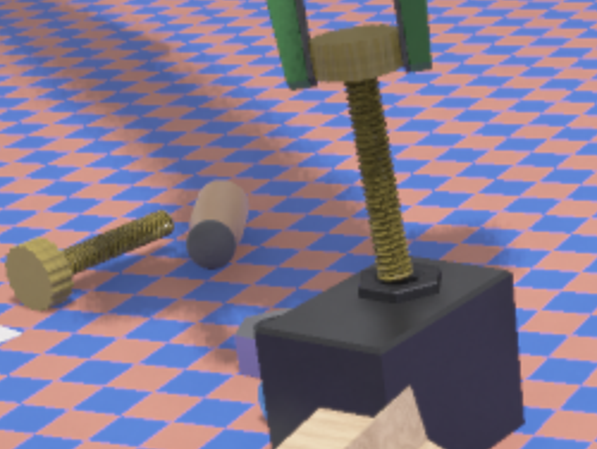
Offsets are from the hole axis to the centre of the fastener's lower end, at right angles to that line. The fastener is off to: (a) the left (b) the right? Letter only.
a
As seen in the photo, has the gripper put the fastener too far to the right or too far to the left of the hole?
It has put it too far to the left.
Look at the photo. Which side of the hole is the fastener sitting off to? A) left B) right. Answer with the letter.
A
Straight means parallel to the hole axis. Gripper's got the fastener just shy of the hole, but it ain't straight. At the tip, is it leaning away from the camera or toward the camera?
Toward
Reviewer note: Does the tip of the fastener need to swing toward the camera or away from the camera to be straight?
The tip needs to swing 3.3° away from the camera.
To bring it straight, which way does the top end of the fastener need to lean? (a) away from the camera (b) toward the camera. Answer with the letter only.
b
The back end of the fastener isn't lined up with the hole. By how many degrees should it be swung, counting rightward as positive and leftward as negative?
+3.5°
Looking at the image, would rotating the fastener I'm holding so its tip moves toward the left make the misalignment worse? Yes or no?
No
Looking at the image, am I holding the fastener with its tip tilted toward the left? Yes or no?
No
